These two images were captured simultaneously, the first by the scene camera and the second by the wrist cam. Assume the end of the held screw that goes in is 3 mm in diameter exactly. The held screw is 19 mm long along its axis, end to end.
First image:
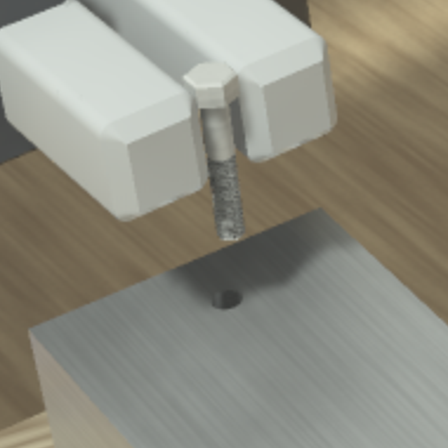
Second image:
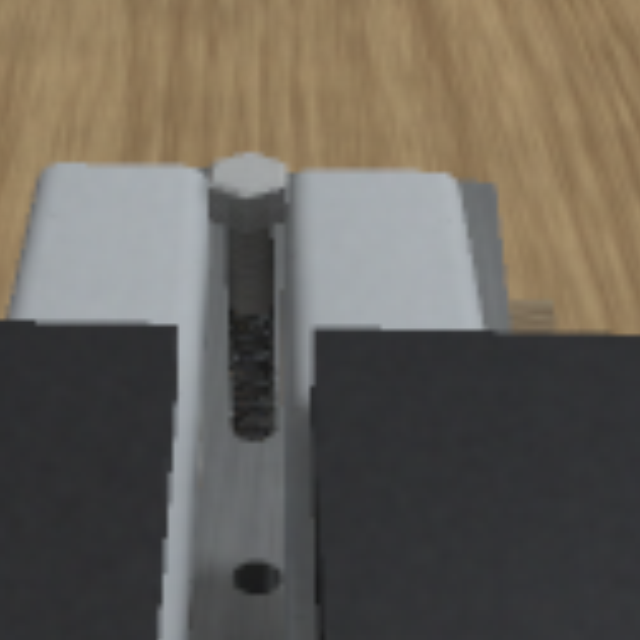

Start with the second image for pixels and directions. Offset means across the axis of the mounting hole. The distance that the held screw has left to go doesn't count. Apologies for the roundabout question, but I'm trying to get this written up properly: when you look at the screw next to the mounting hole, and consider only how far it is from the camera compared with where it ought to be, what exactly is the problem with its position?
It's too far from the camera
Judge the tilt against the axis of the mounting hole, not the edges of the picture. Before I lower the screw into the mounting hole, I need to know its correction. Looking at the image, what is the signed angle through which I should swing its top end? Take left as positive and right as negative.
-2°
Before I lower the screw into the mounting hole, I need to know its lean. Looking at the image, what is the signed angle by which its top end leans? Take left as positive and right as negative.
2°
